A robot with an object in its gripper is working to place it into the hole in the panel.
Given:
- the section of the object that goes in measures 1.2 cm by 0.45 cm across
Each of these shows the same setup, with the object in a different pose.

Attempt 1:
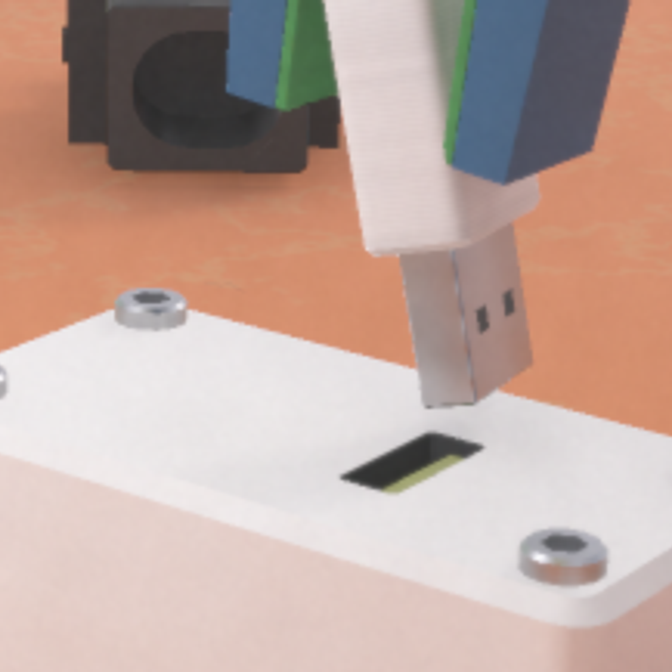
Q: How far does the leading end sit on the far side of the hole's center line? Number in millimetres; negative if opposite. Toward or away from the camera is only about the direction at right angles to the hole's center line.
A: +7.1
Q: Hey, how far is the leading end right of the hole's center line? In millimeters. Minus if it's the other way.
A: +4.6
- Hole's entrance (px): [413, 462]

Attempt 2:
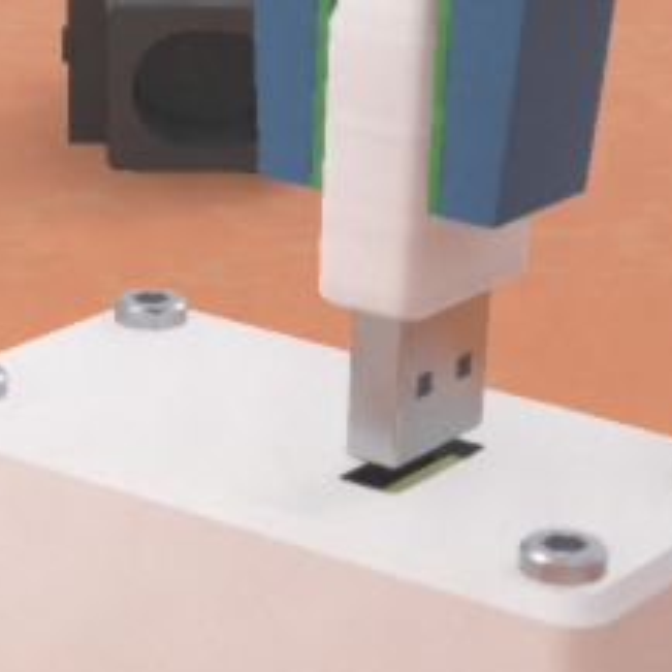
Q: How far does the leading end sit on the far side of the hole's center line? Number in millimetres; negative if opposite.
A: 0.0
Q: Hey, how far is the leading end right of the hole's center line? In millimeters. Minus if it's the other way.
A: 0.0
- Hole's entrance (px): [413, 462]

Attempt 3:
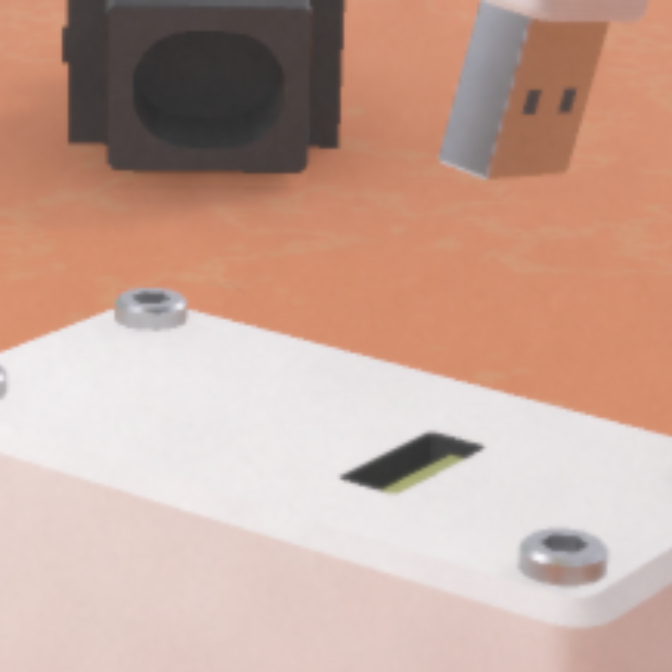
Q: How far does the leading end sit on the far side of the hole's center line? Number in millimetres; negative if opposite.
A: +7.2
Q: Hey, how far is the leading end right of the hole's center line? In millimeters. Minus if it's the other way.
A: +5.2
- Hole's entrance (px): [413, 462]

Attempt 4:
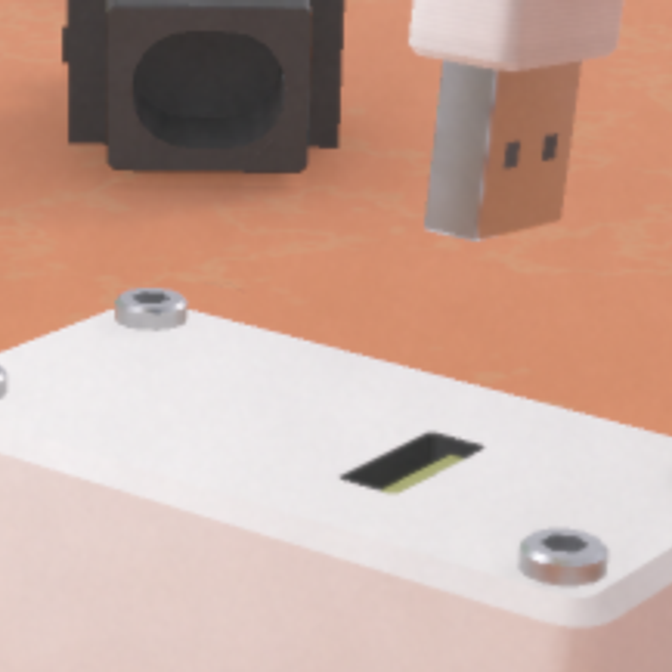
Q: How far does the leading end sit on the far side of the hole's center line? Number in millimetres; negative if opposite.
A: -2.8
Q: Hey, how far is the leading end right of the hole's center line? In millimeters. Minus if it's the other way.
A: +4.7
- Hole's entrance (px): [413, 462]

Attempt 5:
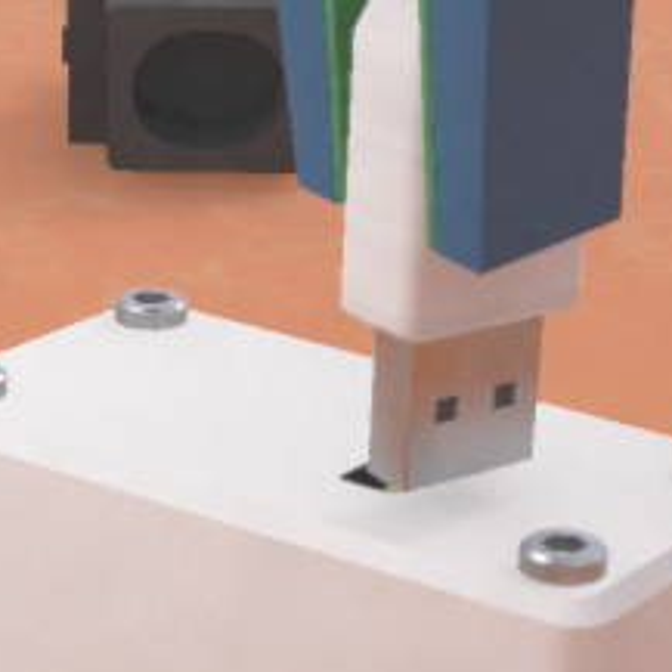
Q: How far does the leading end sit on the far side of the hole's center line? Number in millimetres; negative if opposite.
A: -6.5
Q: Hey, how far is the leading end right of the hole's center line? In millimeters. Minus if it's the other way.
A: +2.7
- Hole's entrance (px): [413, 462]

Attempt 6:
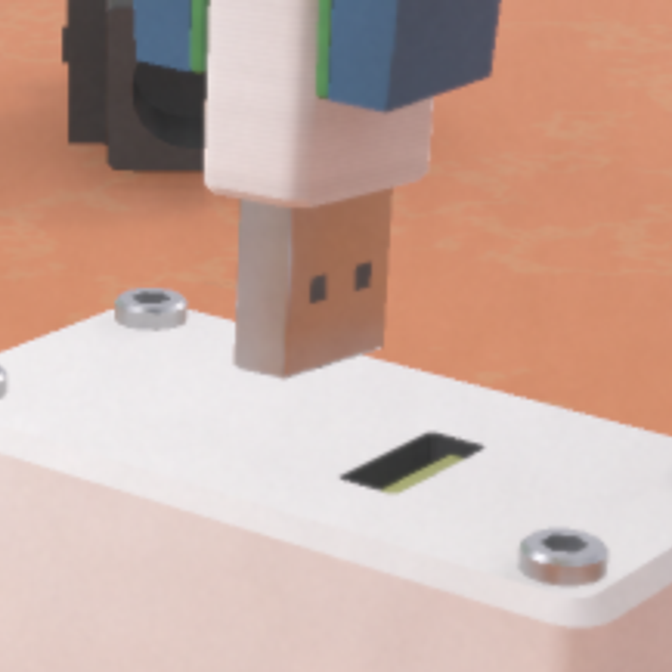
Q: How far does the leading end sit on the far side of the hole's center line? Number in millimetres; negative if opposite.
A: -12.3
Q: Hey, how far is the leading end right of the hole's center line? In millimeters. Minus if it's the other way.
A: -7.7
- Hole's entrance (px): [413, 462]

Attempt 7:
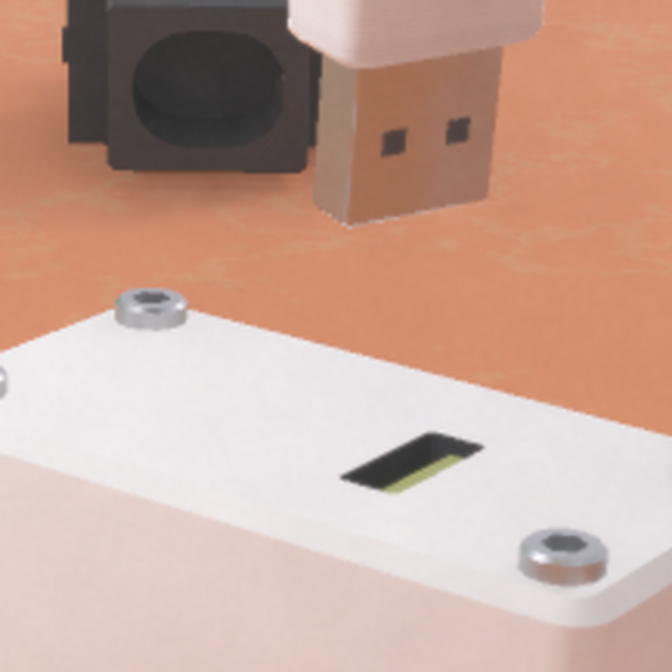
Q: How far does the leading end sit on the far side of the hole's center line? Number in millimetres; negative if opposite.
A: -5.9
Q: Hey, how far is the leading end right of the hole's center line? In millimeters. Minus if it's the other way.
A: -1.9
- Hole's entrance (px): [413, 462]

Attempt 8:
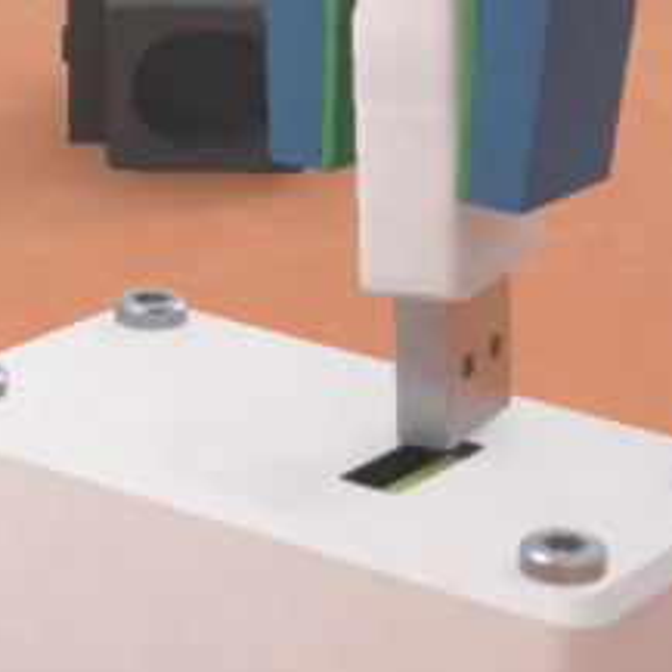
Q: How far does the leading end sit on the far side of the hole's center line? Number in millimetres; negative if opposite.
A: +5.8
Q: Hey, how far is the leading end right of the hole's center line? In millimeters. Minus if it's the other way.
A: +3.0
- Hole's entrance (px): [413, 462]
